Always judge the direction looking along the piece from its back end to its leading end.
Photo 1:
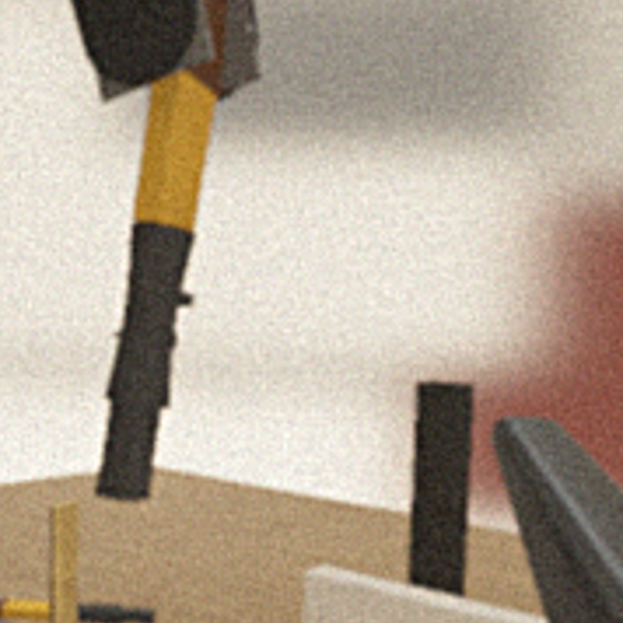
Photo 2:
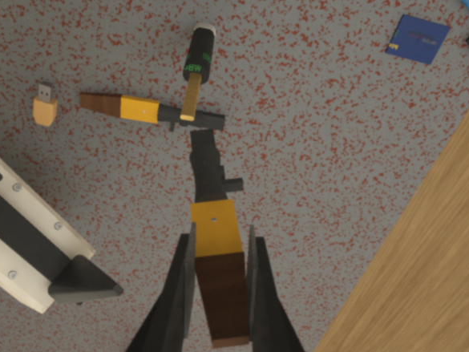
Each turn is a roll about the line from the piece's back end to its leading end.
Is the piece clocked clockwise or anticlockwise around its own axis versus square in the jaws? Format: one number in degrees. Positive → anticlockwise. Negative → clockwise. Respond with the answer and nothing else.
+5
